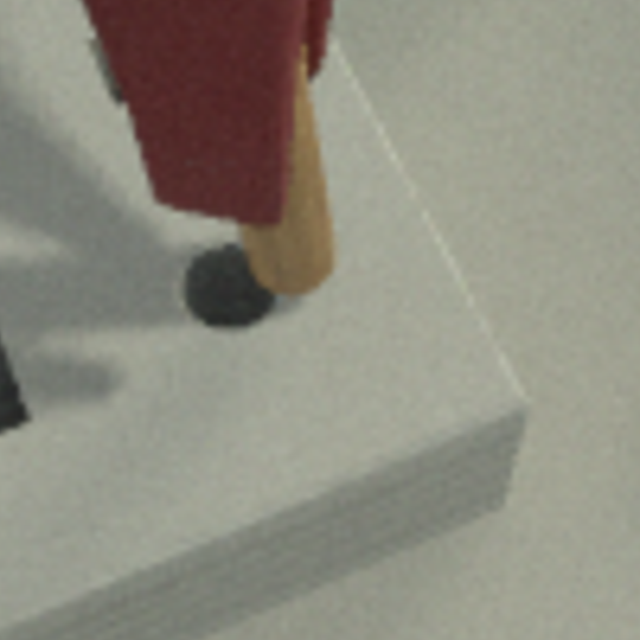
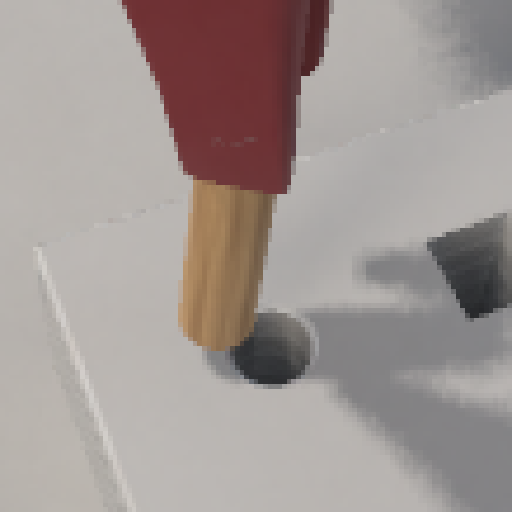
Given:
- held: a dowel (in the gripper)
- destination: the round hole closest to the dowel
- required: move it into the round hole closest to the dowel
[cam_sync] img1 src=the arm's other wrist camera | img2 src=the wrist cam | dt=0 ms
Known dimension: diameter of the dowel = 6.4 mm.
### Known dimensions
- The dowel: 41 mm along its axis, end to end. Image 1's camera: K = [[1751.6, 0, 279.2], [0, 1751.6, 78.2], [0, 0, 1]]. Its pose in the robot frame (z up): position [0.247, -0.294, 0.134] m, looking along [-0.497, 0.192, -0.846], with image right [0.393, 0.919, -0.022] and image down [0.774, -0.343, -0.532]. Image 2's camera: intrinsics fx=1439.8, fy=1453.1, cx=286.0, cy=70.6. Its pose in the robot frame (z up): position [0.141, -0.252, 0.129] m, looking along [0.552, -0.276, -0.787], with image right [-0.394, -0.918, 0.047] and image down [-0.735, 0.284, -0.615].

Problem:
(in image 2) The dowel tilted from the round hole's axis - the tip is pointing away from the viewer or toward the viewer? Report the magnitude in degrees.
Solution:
Toward, 6°
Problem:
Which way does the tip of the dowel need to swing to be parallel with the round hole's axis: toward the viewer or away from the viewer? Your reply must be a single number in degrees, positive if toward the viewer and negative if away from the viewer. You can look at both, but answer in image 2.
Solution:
-6
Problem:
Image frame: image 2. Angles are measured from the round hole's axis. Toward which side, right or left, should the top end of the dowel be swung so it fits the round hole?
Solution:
left
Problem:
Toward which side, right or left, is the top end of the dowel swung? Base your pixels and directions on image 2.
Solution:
right
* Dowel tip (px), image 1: [292, 253]
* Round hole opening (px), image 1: [229, 283]
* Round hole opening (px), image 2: [271, 344]
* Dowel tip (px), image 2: [216, 316]
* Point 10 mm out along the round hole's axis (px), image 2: [276, 286]
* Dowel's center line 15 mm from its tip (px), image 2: [232, 203]
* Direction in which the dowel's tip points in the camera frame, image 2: [-0.11, 0.69, 0.72]
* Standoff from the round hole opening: 4.8 mm
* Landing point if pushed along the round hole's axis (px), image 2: [216, 344]
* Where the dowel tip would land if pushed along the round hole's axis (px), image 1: [293, 282]
